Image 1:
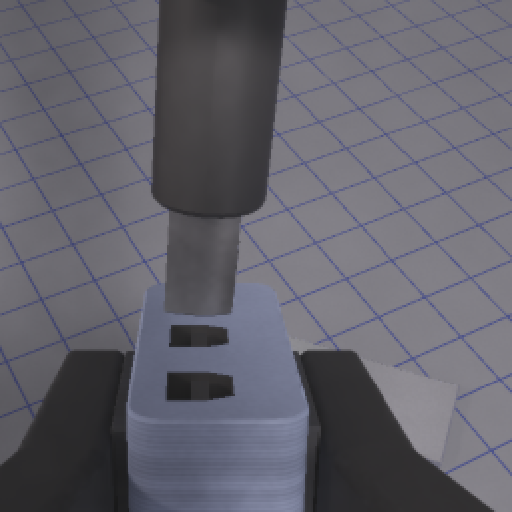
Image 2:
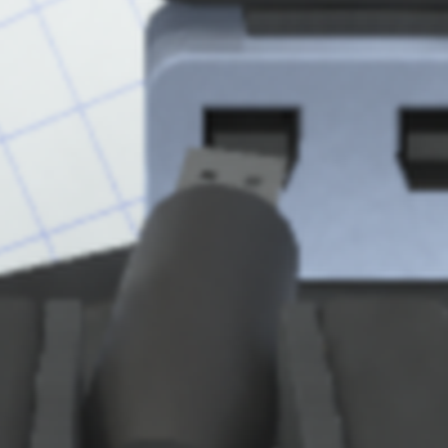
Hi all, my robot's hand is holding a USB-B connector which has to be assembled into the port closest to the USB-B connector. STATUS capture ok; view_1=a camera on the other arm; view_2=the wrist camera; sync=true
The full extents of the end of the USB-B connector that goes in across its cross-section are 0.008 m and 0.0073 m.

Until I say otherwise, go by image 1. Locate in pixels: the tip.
(200, 300)

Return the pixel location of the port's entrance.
(200, 385)

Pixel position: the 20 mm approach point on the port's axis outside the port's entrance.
(200, 220)

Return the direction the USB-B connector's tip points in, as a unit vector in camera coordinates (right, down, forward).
[-0.06, 0.88, 0.47]

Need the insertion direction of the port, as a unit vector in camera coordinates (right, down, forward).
[0.00, 0.93, 0.36]

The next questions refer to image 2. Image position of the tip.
(232, 192)

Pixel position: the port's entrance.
(251, 149)

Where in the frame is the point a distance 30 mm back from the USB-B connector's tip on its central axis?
(192, 364)

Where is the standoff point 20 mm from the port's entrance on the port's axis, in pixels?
(264, 229)

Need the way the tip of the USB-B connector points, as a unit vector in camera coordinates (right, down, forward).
[0.13, -0.42, 0.90]

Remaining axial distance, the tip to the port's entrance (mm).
11 mm

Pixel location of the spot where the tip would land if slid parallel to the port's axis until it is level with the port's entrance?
(226, 149)

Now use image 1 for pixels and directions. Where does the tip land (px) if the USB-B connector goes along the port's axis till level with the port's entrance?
(200, 393)

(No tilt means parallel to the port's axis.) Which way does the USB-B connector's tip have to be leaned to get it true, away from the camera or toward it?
Toward

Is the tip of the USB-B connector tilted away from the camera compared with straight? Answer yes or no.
yes

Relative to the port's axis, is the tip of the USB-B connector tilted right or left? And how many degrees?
Left, 4°

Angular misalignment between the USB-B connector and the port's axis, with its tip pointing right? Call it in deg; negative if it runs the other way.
-4

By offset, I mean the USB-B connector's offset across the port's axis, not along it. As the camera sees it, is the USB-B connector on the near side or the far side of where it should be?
the near side

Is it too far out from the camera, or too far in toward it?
Too far in toward the camera, 2 mm.

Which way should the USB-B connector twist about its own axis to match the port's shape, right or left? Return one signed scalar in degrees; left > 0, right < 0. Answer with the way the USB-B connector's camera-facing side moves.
-5

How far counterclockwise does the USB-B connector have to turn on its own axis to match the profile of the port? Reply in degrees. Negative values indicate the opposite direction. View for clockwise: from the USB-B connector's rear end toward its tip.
5
